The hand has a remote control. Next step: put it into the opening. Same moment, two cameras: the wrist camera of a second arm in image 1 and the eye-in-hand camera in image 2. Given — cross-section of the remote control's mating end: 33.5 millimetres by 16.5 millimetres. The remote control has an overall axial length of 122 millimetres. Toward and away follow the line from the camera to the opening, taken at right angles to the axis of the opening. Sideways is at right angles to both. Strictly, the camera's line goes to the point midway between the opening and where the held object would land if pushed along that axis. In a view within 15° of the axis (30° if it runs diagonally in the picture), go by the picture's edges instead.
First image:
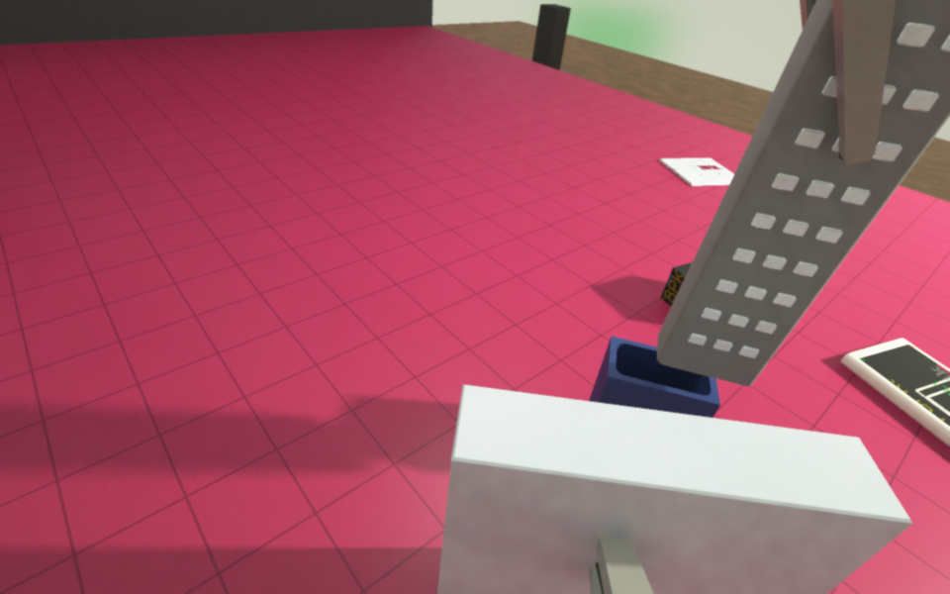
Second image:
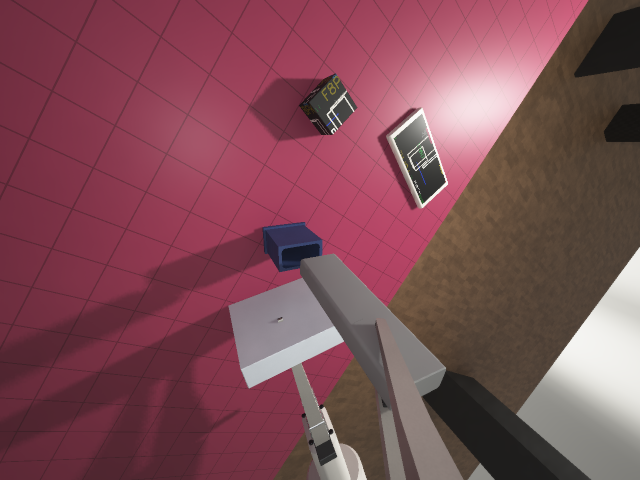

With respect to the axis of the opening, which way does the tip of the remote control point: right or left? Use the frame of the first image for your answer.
Left
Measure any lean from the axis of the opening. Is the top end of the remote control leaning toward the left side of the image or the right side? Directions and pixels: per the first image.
Right side
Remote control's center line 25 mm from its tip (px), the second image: (330, 279)
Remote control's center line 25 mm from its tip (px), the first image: (730, 312)
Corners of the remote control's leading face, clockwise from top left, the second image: (300, 259), (334, 253), (333, 267), (300, 274)
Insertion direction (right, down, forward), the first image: [-0.09, 0.79, 0.61]
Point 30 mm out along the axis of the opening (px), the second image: (314, 270)
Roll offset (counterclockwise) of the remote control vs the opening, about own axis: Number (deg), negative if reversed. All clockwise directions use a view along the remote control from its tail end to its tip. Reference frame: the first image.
-1
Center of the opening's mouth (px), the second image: (301, 255)
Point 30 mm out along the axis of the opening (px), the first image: (688, 309)
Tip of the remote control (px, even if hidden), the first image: (702, 359)
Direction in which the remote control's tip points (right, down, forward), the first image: [-0.07, 0.73, 0.68]
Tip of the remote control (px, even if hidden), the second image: (317, 263)
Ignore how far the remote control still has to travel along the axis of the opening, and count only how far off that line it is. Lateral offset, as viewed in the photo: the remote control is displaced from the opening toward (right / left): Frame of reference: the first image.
Right
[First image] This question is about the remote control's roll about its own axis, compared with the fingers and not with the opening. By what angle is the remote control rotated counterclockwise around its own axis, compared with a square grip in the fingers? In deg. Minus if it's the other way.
0
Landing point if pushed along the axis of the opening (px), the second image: (312, 258)
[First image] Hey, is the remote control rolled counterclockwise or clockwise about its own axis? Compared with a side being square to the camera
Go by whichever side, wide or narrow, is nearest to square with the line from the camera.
Counterclockwise
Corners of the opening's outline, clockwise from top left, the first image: (617, 341), (707, 363), (712, 397), (615, 373)
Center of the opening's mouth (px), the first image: (662, 368)
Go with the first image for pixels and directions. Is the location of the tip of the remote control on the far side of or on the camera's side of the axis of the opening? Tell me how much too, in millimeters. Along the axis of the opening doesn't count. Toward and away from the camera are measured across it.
Camera's side, 0.8 mm
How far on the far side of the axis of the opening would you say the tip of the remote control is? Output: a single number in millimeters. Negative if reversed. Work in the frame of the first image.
-0.8
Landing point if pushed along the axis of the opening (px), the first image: (690, 382)
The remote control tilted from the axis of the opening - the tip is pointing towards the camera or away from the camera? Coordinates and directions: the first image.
Away
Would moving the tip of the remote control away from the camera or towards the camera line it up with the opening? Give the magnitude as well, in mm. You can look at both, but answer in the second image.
Towards, 10.0 mm
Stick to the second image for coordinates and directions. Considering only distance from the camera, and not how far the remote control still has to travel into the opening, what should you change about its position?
Move it closer to the camera
